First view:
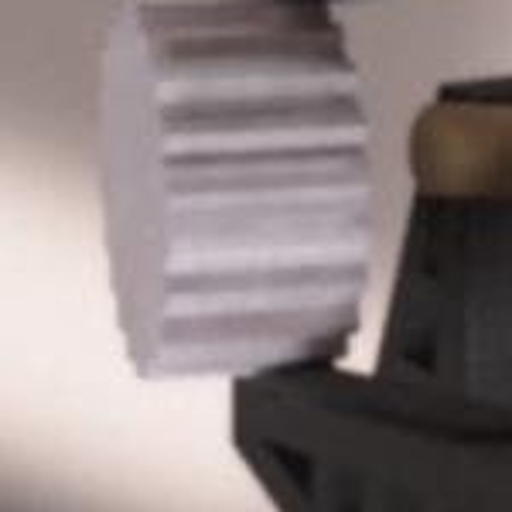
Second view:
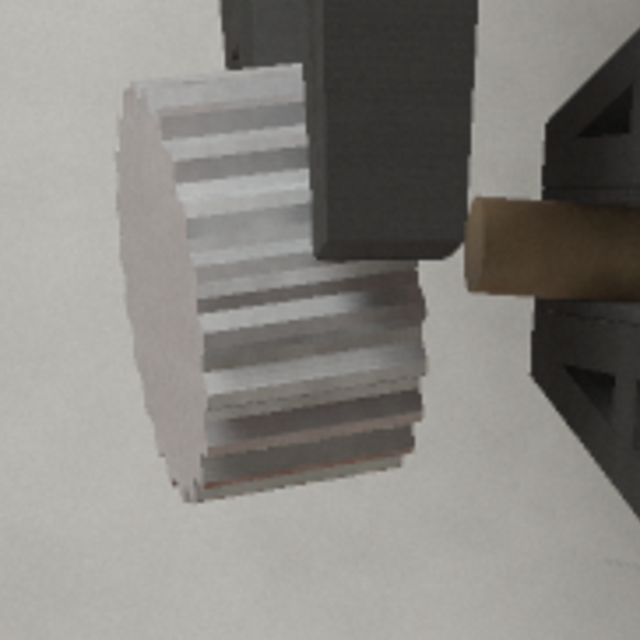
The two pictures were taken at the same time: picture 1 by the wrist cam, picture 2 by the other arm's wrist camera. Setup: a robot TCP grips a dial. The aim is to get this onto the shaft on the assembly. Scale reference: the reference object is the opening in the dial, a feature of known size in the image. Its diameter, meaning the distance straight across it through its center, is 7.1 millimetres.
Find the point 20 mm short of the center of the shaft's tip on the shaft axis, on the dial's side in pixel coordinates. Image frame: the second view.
[182, 225]
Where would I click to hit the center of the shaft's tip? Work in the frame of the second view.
[473, 244]
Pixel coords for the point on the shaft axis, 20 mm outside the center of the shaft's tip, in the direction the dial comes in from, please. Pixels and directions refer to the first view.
[182, 139]
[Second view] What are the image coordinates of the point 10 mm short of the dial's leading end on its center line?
[214, 285]
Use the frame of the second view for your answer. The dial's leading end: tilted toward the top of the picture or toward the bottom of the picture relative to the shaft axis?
Up
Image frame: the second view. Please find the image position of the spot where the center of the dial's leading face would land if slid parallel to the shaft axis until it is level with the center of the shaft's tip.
[480, 271]
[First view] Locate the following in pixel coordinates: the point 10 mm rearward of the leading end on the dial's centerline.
[182, 186]
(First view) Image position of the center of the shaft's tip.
[431, 148]
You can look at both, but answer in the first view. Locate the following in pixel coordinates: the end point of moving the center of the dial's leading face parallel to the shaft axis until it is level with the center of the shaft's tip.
[413, 182]
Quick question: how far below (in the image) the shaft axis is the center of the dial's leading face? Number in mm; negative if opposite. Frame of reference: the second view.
1.8
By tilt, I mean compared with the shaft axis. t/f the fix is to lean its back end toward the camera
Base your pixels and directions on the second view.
false
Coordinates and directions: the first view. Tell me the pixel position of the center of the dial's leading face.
[316, 179]
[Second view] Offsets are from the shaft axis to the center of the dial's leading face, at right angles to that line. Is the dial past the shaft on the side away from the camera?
No
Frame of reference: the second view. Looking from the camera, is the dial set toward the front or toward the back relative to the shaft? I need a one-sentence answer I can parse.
It is set toward the front.
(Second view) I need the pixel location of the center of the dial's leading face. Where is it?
[361, 264]
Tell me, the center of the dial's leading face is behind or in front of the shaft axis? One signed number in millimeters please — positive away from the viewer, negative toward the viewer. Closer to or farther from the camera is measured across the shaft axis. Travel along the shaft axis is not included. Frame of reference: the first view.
2.4
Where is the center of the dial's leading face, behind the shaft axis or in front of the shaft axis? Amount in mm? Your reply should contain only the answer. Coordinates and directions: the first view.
2.4 mm behind
